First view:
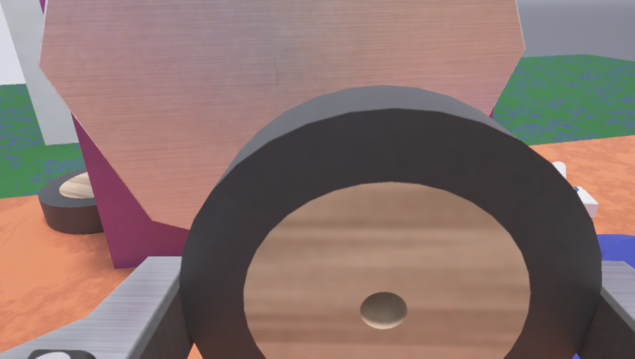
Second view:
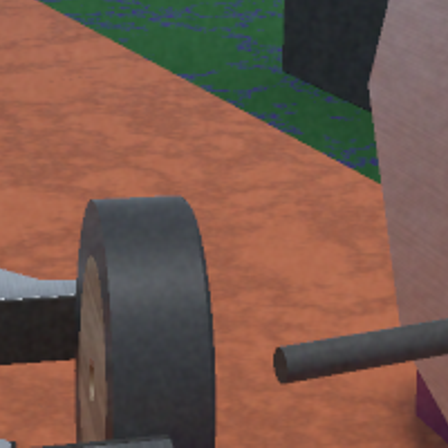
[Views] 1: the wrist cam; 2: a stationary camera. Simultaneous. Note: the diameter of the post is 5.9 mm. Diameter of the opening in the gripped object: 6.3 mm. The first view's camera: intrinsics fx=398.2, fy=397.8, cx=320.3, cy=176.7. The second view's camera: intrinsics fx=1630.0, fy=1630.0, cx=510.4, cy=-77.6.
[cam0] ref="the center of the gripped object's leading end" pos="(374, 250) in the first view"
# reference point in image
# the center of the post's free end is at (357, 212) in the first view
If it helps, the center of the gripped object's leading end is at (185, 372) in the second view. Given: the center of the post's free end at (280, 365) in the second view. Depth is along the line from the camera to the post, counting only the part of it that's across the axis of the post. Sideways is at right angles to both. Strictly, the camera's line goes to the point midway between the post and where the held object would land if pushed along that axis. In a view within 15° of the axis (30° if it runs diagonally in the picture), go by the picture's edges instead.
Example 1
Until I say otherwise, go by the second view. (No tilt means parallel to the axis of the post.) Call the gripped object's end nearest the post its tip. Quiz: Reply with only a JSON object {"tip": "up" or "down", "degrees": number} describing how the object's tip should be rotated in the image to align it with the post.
{"tip": "up", "degrees": 5}

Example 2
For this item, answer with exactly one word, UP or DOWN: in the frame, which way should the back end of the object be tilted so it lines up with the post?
DOWN

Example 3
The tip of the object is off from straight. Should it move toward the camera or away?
away

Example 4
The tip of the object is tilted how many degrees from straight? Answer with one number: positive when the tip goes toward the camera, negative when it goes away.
+9°
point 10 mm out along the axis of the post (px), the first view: (369, 238)
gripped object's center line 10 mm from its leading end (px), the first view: (380, 289)
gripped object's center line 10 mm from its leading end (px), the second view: (120, 377)
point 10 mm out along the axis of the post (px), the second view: (220, 376)
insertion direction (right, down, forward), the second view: [0.86, -0.03, 0.50]
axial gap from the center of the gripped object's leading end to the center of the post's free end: 16 mm
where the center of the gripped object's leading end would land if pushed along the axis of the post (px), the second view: (279, 356)
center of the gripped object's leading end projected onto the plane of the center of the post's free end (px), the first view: (355, 206)

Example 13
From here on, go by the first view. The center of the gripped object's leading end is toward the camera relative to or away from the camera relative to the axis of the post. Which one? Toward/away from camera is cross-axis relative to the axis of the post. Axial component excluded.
toward

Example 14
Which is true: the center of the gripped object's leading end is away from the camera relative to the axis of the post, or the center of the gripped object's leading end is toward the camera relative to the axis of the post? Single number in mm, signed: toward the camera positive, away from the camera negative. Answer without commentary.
2
